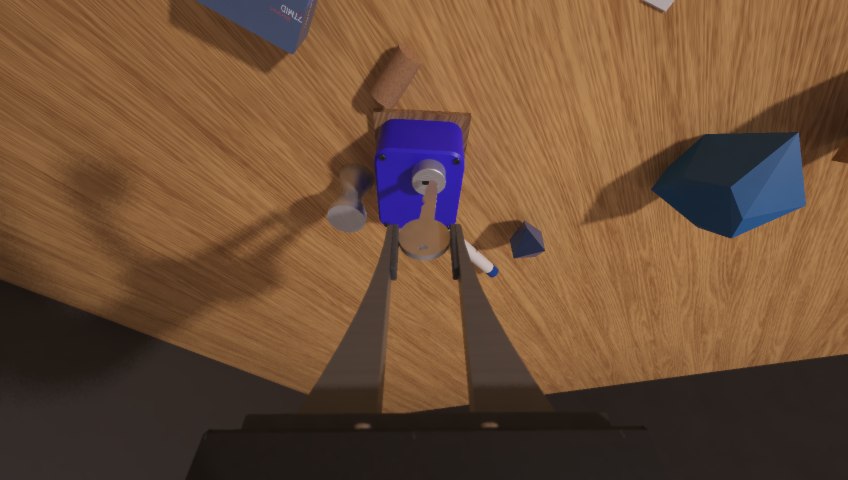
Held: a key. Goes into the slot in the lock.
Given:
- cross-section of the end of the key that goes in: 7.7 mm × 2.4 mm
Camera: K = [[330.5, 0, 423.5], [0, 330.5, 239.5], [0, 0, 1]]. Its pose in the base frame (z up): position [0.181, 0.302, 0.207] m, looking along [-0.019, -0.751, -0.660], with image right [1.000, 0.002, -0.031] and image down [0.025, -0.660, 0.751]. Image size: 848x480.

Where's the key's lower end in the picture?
x=431, y=181
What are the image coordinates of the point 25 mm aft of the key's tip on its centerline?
x=427, y=210
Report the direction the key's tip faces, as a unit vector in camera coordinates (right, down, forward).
[0.09, -0.72, 0.69]
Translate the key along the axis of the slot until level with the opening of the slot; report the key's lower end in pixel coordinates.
x=431, y=174
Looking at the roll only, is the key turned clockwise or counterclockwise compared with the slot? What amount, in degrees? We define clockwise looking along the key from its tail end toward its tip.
3 degrees counterclockwise
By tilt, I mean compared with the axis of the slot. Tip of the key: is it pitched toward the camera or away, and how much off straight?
Away, 2°
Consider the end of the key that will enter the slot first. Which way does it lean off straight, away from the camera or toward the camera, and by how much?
Away from the camera, 2°
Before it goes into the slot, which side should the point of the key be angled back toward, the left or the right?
It should be angled back toward the left.
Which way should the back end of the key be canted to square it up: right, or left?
It should be canted right.
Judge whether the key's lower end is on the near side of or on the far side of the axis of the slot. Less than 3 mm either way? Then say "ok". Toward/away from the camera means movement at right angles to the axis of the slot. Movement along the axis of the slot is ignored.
near side
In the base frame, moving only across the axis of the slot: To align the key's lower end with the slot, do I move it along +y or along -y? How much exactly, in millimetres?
6.2 mm -y
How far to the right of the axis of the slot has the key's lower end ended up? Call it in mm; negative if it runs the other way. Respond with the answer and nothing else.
1.6
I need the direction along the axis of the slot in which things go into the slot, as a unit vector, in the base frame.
[0.00, 0.00, -1.00]
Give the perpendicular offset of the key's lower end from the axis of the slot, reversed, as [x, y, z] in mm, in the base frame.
[-1.6, -6.2, 0.0]
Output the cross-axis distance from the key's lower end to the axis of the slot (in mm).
6.4
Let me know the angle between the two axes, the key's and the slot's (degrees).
4
